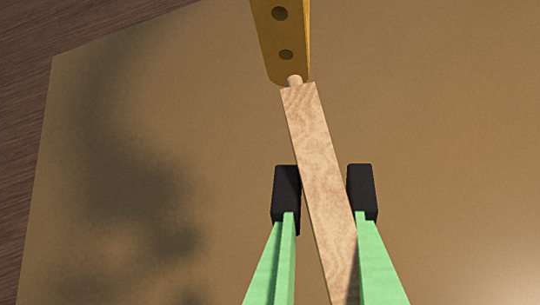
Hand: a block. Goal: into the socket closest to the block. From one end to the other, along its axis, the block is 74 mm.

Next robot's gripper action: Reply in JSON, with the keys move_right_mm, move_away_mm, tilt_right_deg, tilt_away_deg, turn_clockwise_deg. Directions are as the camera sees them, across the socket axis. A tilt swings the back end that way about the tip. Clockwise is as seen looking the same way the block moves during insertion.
{"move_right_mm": -4.8, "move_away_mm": -6.9, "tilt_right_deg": -13, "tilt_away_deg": 1, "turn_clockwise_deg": 0}

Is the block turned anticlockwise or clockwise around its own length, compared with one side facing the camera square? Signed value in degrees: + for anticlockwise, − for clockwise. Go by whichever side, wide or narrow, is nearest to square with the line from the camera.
-4
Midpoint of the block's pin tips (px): (295, 96)
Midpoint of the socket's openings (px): (283, 35)
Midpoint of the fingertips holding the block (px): (323, 177)
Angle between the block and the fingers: 24°
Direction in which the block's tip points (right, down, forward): [-0.24, -0.93, 0.29]
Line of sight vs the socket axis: 45°
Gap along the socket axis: 19 mm
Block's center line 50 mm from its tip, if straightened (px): (294, 238)
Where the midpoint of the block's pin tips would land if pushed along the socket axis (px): (296, 51)
